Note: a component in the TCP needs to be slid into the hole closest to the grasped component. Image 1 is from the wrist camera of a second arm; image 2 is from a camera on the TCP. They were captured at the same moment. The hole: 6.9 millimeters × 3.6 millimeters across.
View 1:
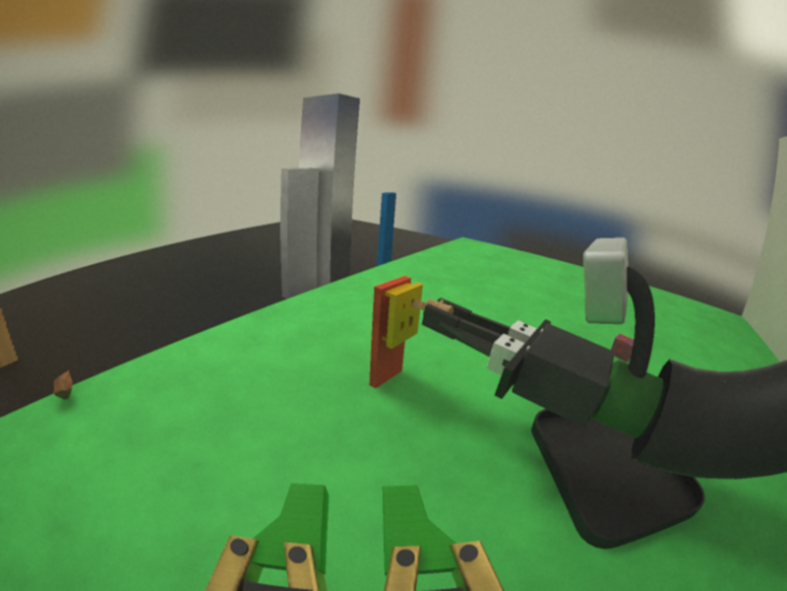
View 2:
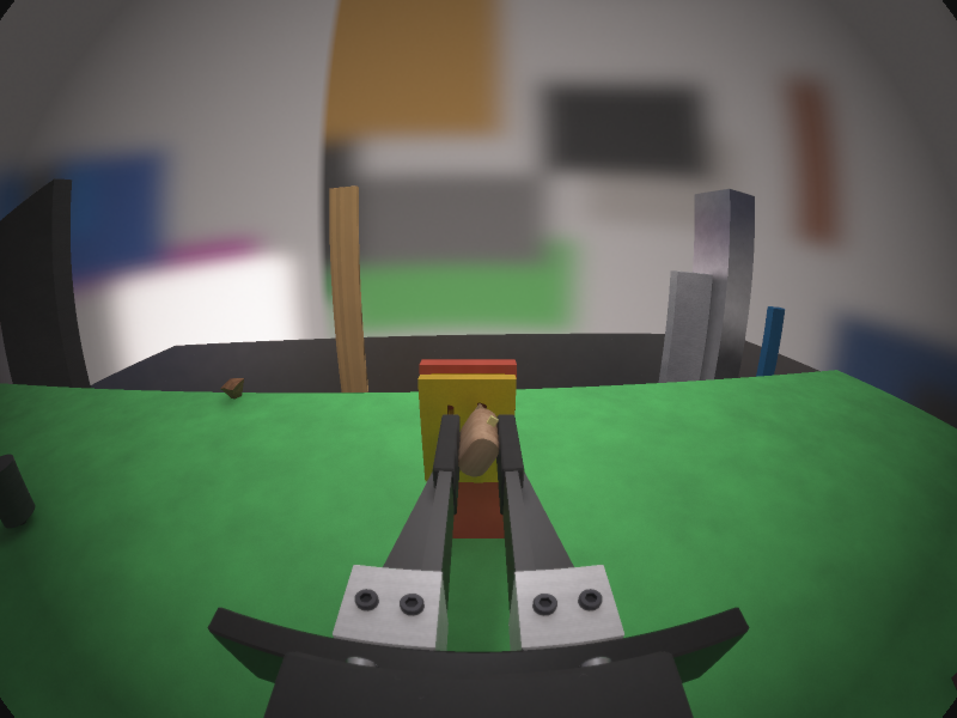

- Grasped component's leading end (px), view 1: [414, 302]
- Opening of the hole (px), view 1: [412, 302]
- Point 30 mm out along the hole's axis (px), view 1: [443, 313]
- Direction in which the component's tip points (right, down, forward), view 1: [-0.80, -0.29, 0.53]
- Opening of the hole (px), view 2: [481, 410]
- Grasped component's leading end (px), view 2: [478, 411]
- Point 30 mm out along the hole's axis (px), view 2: [482, 450]
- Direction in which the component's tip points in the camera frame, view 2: [0.00, -0.28, 0.96]
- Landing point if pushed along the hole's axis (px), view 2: [478, 409]
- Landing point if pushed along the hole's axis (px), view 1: [412, 302]

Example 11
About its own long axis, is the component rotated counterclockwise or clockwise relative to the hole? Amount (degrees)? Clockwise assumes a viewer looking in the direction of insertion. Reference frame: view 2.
Clockwise, 31.3 degrees

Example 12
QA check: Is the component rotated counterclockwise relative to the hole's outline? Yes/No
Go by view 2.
No

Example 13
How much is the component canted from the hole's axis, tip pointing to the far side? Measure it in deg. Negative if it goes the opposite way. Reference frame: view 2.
0.0

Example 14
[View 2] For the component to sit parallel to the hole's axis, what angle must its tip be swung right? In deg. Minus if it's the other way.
0.0

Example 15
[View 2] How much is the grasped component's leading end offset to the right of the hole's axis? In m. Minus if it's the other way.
-0.001

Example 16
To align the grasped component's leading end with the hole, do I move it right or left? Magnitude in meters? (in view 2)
Right, 0.001 m
